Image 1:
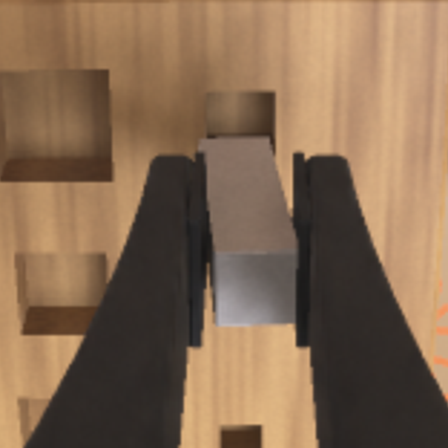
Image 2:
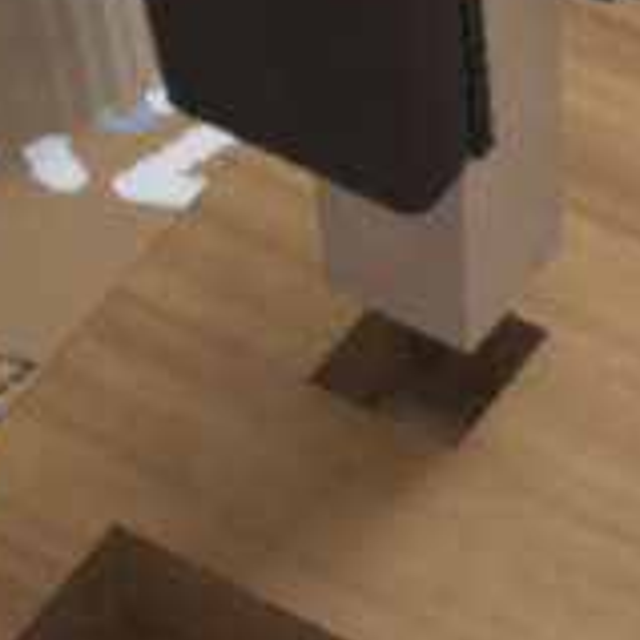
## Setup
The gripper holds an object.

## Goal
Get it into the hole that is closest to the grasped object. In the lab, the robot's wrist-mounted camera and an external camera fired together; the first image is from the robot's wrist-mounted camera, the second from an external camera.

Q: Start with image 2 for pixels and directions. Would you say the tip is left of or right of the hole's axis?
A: Right
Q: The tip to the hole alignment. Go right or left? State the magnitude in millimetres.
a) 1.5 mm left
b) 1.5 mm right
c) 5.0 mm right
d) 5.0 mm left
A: a
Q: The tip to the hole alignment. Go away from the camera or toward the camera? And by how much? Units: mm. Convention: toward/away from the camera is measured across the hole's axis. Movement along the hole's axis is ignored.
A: 2.6 mm away
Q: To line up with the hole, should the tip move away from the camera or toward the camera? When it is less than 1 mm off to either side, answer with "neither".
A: Away
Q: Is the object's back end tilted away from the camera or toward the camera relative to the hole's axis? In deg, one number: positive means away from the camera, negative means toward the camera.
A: +3.0
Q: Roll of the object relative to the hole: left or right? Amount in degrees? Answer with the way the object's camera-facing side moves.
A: 0.0 degrees
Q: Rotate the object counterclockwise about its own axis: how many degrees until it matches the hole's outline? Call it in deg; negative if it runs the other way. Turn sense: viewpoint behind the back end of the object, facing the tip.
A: 0.0
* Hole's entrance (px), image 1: (240, 125)
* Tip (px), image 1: (233, 169)
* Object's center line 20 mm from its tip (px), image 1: (244, 224)
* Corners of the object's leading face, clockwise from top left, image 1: (199, 137), (268, 135), (267, 199), (200, 201)
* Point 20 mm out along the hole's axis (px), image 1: (243, 175)
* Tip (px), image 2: (444, 269)
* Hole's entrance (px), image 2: (428, 356)
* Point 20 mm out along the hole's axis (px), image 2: (406, 134)
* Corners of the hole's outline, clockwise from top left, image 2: (403, 262), (550, 331), (454, 453), (305, 381)
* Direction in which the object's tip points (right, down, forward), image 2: [0.04, 0.62, 0.78]
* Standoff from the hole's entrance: 11.1 mm
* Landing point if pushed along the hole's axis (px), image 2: (455, 387)
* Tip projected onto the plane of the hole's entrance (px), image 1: (233, 141)
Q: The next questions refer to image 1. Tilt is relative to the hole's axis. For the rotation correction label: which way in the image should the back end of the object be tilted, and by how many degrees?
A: Left, 3.4°
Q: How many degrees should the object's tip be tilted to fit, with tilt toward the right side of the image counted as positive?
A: 3.4°
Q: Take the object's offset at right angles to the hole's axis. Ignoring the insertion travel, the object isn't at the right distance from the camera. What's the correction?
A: Bring it closer to the camera.
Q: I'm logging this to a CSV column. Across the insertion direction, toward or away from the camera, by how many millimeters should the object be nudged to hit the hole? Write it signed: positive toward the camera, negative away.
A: 2.7
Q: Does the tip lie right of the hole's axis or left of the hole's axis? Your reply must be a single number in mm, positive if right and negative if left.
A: -1.3
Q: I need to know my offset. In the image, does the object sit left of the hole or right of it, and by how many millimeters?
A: Left of it, 1.3 mm
